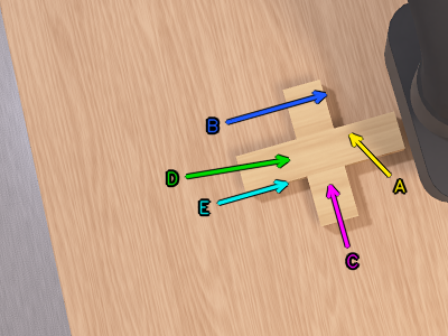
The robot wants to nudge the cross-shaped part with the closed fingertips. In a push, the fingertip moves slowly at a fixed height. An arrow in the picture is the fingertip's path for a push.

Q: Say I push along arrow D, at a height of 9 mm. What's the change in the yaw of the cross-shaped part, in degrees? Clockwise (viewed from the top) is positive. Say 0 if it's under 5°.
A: 0
